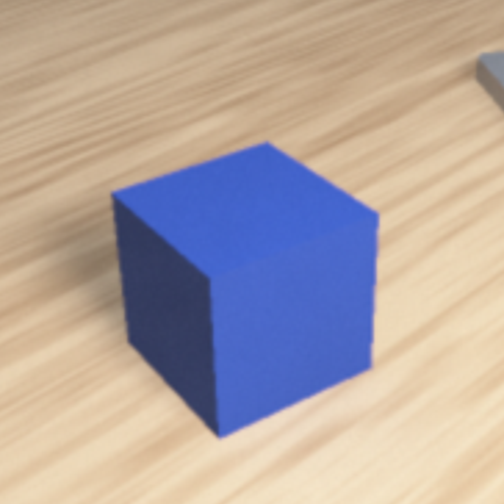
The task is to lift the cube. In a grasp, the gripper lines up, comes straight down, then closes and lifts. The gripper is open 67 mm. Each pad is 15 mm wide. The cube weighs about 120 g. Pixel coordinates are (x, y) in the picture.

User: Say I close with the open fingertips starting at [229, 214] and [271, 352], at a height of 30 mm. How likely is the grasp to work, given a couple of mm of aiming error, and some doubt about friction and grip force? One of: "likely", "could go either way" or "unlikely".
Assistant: could go either way
